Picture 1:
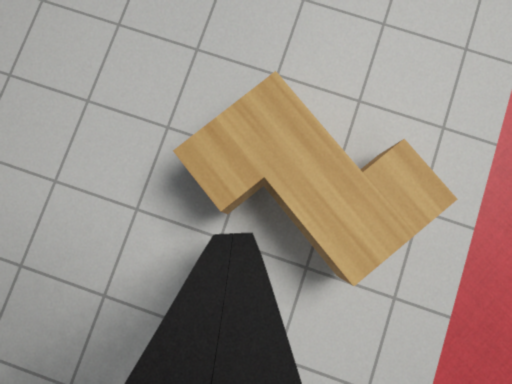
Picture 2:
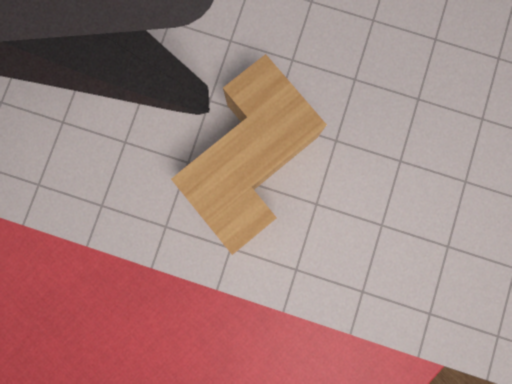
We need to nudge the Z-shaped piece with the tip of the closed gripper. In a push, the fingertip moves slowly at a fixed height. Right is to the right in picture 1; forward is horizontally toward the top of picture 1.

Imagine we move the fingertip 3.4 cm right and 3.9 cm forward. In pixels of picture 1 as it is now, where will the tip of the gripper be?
(322, 139)

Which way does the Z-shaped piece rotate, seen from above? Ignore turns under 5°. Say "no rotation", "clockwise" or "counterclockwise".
clockwise
